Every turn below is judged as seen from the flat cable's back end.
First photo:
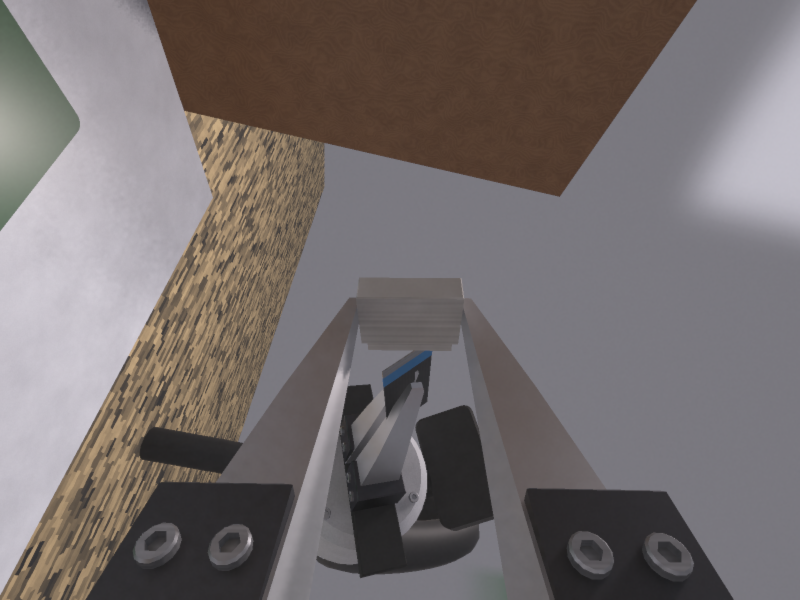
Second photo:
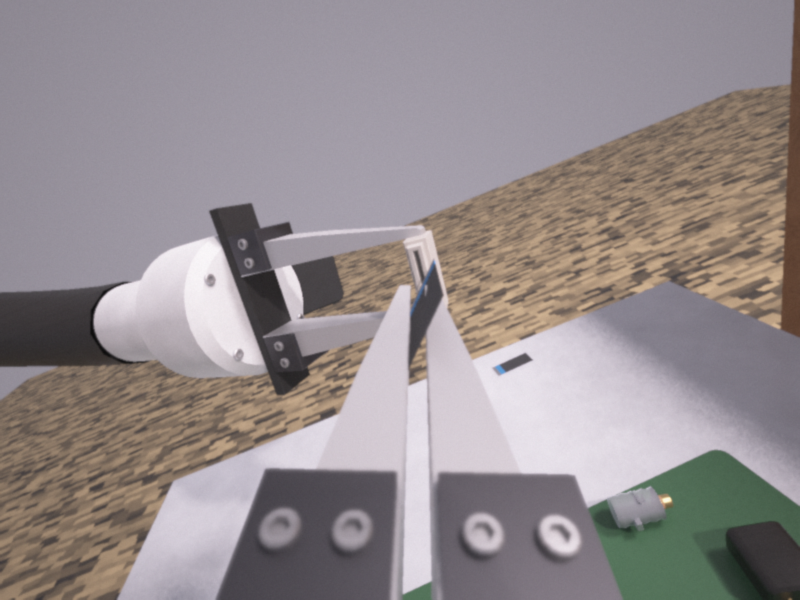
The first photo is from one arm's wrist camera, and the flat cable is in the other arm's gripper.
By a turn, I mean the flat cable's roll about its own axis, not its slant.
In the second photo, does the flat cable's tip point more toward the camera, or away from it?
away

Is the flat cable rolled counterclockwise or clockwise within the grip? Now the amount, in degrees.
24° clockwise

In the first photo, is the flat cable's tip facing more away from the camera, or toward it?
toward
